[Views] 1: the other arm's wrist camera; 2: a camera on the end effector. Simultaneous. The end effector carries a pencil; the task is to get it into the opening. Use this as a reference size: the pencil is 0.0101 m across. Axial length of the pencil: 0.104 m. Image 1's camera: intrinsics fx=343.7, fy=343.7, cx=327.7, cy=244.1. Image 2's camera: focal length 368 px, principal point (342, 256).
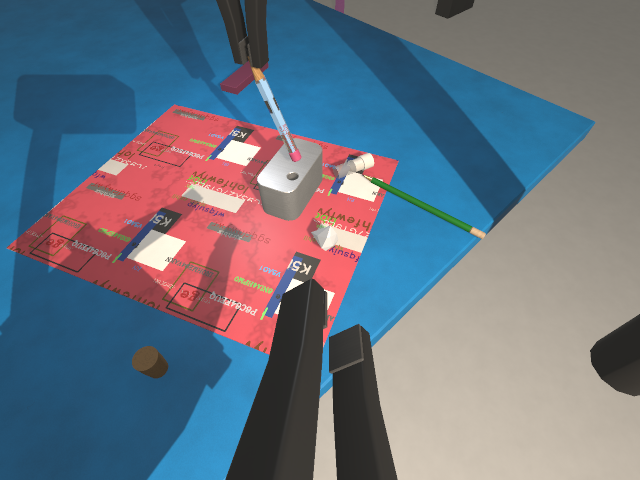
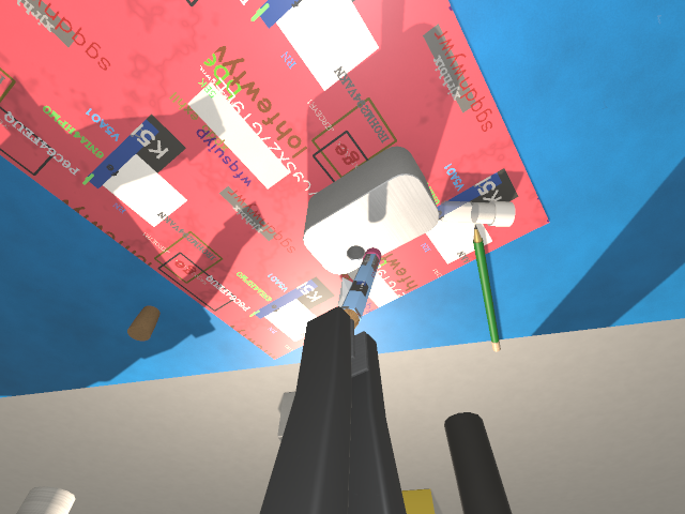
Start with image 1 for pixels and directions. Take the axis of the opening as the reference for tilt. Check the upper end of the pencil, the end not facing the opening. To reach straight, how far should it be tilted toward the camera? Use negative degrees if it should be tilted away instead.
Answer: 11°

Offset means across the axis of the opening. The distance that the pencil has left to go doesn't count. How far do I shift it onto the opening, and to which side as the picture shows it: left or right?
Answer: 5.9 mm to the left

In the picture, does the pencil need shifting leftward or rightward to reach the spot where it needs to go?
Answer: It needs shifting leftward.

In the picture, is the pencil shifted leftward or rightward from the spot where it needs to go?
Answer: It's shifted rightward.

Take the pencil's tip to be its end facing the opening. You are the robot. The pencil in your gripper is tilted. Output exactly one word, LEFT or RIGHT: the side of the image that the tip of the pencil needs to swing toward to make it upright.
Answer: LEFT

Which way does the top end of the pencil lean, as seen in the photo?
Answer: Left

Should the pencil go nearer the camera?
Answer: Yes

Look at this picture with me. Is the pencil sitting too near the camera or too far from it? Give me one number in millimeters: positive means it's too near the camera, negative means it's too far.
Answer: -10.7 mm
